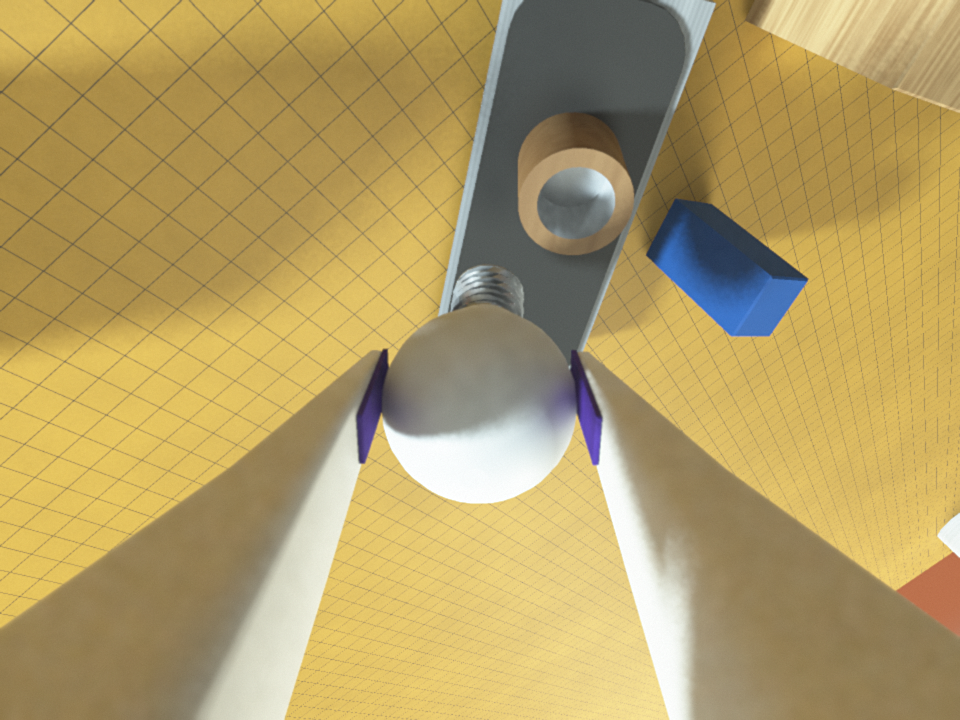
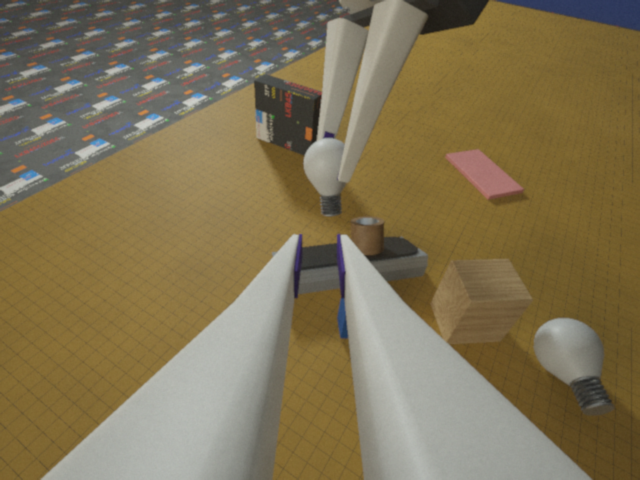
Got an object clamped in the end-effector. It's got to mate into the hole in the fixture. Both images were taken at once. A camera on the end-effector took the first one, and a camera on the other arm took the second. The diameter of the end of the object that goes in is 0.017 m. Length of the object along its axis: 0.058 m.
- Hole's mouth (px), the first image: (575, 204)
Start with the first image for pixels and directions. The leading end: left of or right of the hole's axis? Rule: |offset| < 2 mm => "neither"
Left
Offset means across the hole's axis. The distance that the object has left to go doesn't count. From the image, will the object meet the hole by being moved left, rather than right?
No
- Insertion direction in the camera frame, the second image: [0.04, 0.94, 0.33]
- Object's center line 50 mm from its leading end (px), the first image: (475, 445)
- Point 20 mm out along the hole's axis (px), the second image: (367, 195)
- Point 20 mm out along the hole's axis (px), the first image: (582, 247)
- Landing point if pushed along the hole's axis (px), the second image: (331, 219)
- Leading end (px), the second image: (331, 213)
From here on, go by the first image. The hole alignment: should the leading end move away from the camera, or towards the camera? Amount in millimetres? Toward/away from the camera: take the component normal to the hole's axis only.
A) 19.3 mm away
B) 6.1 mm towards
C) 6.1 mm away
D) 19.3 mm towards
D
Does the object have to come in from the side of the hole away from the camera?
Yes
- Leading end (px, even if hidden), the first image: (488, 292)
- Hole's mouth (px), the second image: (367, 221)
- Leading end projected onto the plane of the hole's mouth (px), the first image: (489, 282)
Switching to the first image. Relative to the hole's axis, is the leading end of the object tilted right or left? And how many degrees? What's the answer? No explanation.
Right, 1°
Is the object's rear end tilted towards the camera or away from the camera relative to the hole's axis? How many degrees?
Away, 2°
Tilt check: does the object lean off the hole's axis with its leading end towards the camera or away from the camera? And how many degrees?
Towards, 2°
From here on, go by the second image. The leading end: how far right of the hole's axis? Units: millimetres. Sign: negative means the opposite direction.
-27.8
